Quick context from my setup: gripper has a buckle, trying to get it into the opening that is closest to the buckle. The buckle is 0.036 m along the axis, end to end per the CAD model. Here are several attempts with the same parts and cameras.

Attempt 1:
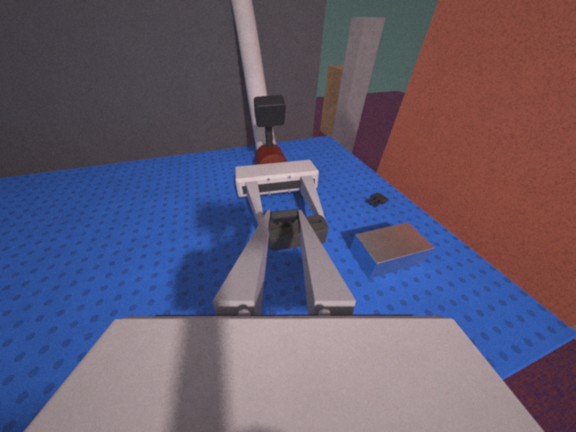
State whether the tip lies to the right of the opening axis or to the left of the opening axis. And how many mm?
6 mm right

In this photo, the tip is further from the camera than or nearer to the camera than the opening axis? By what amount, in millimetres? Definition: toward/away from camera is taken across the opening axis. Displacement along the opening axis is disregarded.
1 mm further

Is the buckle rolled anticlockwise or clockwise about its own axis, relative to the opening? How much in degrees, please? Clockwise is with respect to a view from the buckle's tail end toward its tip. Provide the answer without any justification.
5° clockwise

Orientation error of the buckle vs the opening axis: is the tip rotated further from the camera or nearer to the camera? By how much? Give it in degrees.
34° further
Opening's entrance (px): (280, 226)
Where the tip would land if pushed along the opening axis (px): (285, 225)

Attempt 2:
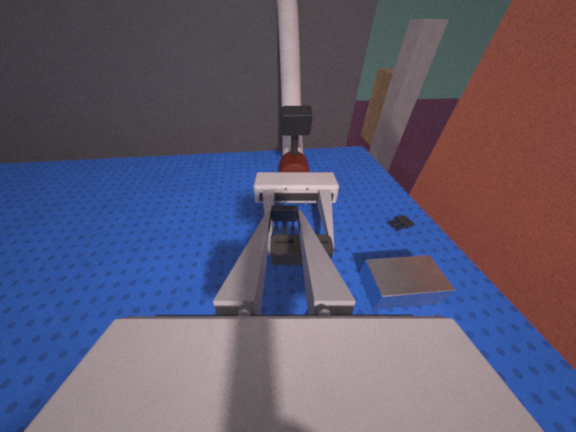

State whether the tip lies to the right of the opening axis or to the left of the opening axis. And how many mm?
0 mm

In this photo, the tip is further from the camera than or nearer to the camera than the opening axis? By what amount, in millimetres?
0 mm

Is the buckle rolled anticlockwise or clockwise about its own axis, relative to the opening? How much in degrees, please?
0°

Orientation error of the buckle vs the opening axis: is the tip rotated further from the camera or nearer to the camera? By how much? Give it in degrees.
0°
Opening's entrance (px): (284, 241)
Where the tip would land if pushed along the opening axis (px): (284, 241)

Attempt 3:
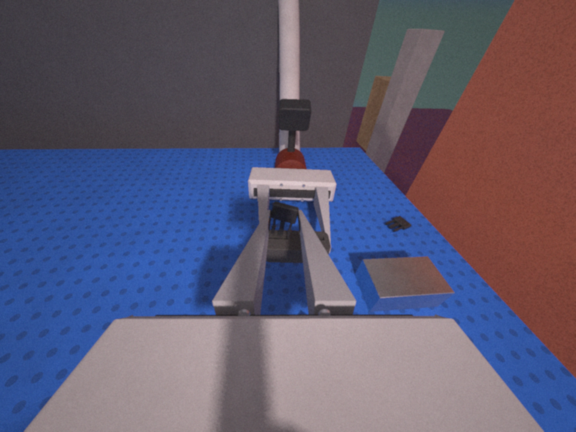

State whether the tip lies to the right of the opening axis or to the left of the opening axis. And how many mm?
2 mm right

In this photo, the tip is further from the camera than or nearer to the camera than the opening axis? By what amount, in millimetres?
1 mm further

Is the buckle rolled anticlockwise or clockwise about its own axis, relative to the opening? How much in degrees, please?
16° clockwise

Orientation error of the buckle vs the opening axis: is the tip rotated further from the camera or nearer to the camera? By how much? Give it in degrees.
9° nearer
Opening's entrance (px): (278, 237)
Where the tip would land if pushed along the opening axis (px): (280, 236)

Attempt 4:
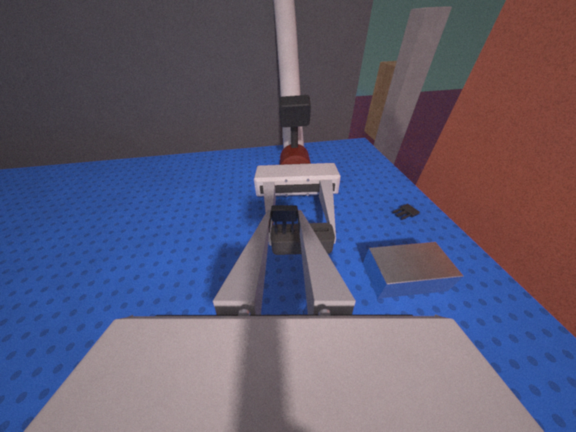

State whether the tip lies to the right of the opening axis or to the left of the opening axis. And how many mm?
0 mm

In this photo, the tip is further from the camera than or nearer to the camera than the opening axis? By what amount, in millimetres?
6 mm nearer

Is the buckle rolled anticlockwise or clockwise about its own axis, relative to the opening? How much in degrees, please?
0°

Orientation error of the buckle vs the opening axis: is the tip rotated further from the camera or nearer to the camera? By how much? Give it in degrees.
0°
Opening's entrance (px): (284, 230)
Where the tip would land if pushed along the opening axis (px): (284, 234)

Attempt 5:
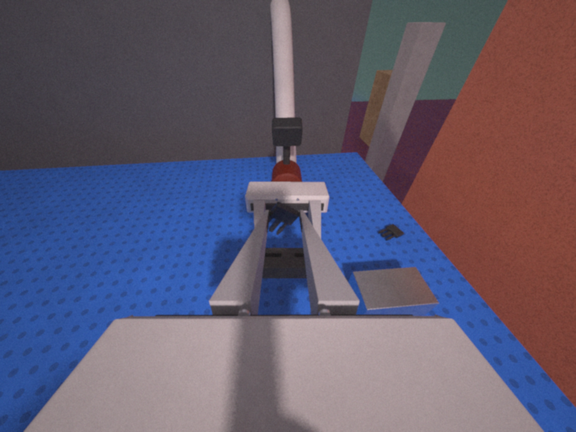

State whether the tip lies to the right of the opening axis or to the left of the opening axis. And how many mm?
1 mm right

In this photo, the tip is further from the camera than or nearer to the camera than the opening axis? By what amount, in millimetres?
8 mm further

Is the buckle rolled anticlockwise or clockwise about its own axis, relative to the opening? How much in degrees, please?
0°

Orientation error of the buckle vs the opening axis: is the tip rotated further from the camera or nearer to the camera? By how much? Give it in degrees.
4° further
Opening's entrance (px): (271, 255)
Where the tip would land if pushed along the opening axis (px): (271, 249)

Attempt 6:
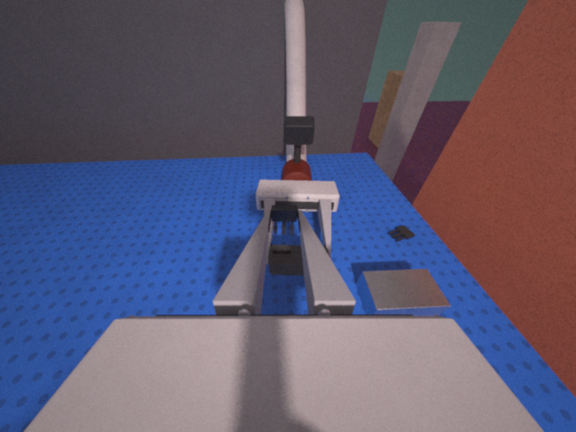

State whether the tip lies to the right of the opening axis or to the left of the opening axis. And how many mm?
2 mm right

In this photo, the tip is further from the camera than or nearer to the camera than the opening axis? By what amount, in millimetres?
4 mm further

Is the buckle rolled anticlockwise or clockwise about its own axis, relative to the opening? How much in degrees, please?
2° anticlockwise

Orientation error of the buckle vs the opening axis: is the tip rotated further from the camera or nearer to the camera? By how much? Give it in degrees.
0°
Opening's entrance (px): (282, 251)
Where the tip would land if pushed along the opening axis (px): (283, 248)

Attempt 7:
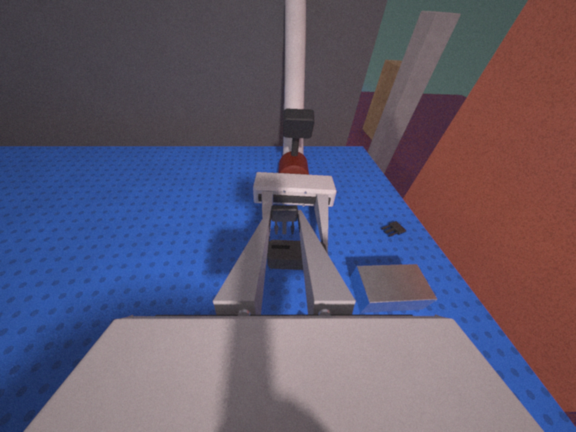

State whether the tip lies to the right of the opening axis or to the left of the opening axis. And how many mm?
3 mm right

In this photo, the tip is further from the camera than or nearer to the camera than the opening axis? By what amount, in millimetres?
1 mm nearer

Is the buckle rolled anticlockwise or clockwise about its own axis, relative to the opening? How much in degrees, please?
1° anticlockwise

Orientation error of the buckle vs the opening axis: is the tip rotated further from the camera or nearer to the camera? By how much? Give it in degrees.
3° nearer
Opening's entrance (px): (280, 247)
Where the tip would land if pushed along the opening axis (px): (283, 247)

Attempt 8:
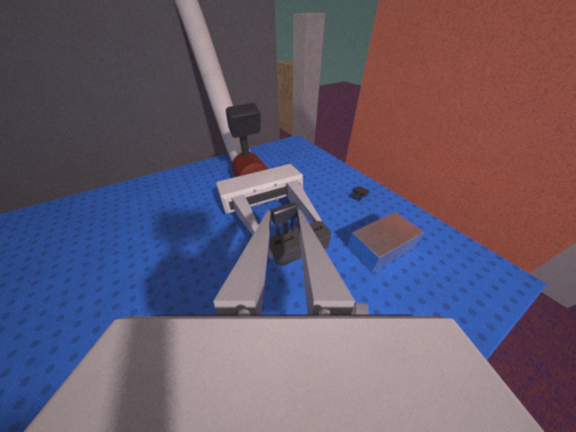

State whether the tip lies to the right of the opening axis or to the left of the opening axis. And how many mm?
2 mm right

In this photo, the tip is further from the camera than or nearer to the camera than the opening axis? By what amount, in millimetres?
1 mm further

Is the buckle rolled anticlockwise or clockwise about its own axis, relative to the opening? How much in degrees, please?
2° anticlockwise

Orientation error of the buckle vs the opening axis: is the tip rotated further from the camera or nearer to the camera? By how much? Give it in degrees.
0°
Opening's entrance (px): (284, 239)
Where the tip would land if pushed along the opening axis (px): (285, 239)
